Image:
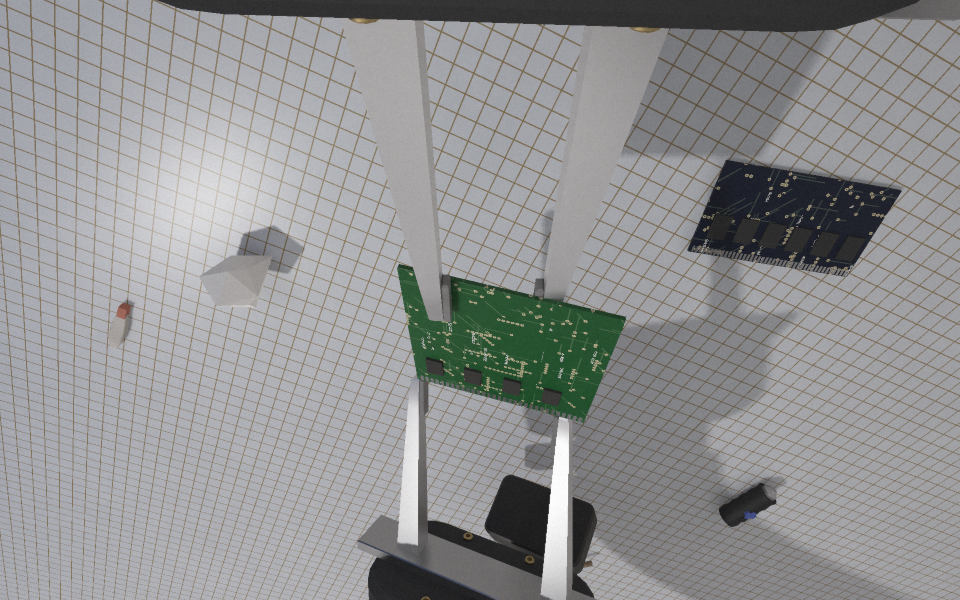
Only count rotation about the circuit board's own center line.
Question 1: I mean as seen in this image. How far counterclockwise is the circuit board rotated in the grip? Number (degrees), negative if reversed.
-13

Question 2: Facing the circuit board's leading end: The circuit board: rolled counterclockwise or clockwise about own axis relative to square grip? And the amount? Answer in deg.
Counterclockwise, 13°
